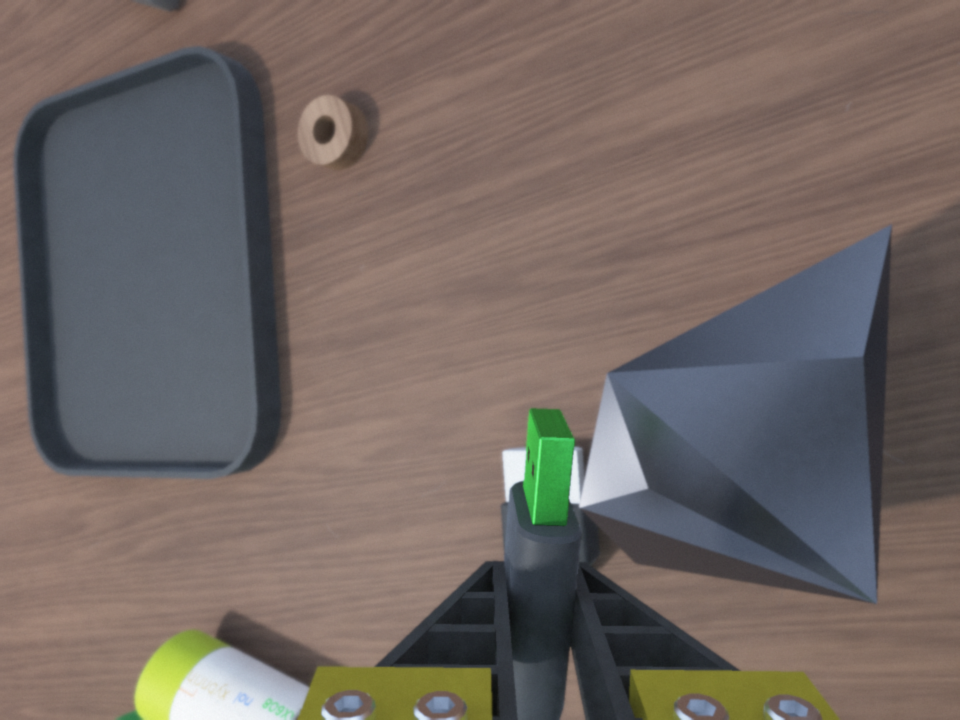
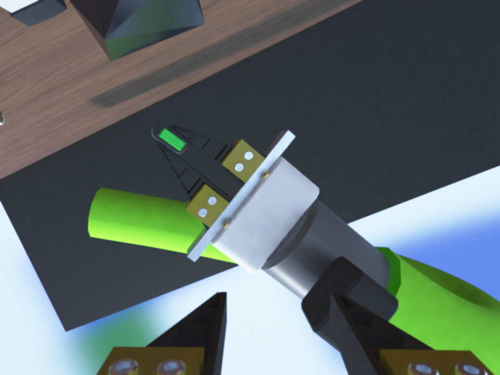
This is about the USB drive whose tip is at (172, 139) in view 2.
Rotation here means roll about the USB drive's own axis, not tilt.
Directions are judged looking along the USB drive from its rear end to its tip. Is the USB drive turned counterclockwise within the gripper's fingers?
no
